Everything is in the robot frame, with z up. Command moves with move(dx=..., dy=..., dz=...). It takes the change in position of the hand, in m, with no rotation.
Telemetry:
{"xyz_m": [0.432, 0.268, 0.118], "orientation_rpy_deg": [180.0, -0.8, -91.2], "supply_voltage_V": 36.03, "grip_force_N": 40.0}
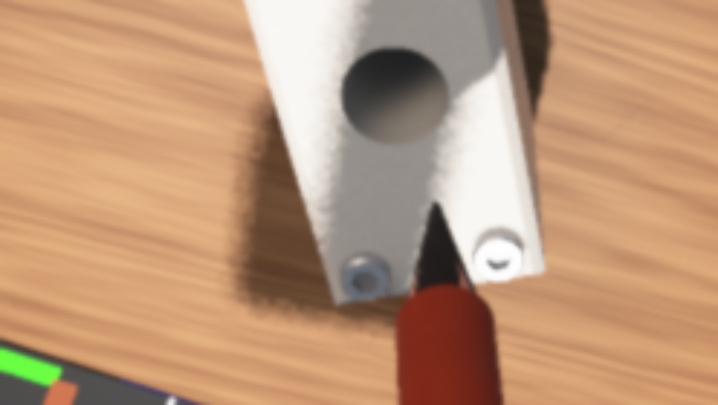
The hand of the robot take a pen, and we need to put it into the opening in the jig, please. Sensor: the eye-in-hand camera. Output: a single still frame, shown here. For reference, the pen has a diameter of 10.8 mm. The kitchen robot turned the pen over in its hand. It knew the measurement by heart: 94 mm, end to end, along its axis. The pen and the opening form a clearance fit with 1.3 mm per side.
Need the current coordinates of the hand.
[0.432, 0.268, 0.118]

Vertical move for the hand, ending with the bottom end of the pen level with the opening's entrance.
move(dx=0.000, dy=0.000, dz=-0.014)
